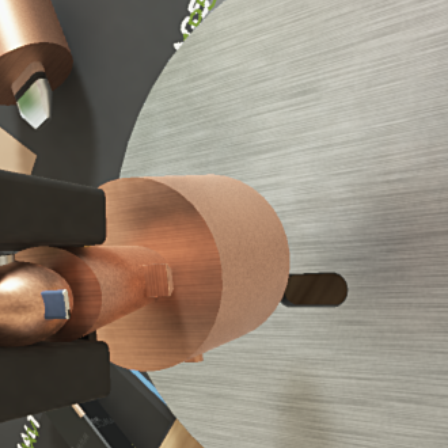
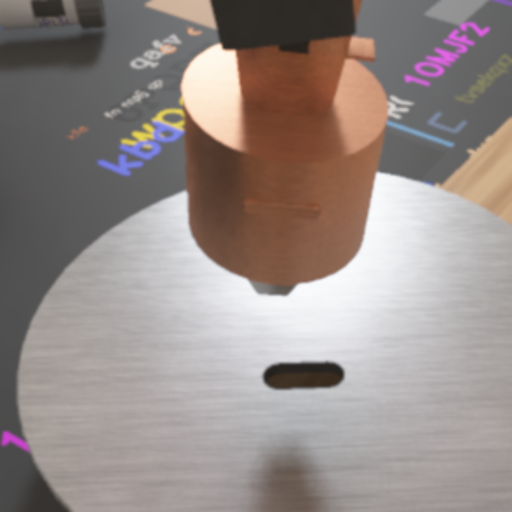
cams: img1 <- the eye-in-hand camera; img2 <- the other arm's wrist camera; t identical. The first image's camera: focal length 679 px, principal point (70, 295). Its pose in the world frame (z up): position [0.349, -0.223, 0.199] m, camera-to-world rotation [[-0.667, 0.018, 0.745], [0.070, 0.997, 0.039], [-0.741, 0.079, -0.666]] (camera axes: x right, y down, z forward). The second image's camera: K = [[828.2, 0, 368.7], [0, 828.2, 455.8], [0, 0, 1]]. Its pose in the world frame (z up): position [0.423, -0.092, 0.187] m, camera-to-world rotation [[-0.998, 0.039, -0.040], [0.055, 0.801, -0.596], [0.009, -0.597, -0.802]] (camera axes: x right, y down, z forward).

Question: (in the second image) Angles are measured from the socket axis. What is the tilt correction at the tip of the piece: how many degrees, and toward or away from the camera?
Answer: 5° toward the camera
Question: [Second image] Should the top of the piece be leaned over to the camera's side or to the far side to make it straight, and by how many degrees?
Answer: To the far side, 5 degrees.
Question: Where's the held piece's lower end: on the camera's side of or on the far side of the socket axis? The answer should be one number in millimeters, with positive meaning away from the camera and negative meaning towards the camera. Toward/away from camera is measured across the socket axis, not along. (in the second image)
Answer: 10.7
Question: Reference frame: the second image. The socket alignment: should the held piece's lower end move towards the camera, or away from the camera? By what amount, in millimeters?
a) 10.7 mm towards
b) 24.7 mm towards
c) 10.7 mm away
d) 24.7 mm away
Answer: a
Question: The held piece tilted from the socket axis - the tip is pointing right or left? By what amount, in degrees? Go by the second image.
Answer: 7° left
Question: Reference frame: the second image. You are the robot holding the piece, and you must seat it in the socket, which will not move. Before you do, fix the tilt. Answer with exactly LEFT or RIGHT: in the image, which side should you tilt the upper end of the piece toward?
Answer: LEFT
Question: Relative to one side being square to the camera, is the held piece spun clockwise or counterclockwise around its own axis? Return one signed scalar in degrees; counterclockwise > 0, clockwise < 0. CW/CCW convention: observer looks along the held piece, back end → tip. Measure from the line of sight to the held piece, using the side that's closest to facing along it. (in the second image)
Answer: 2
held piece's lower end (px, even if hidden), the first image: (250, 249)
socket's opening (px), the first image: (310, 290)
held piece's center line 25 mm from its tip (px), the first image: (193, 262)
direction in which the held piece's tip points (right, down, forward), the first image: [0.64, -0.15, 0.76]
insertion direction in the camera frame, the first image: [0.74, -0.08, 0.67]
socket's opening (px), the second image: (303, 375)
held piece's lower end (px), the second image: (272, 291)
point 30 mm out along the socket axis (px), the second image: (295, 267)
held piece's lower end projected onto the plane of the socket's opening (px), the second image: (278, 341)
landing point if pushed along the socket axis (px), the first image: (285, 247)
